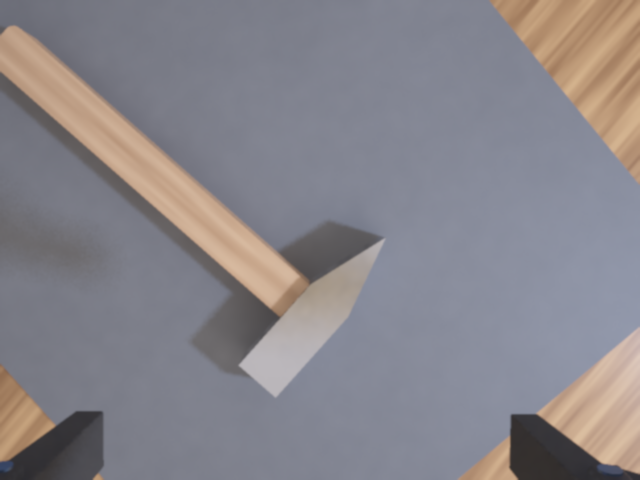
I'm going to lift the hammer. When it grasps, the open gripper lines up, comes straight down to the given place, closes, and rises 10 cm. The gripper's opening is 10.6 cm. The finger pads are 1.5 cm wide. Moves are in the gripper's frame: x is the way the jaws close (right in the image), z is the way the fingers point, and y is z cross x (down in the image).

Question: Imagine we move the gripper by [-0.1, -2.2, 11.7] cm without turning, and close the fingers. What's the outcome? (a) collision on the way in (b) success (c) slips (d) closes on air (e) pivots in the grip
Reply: b
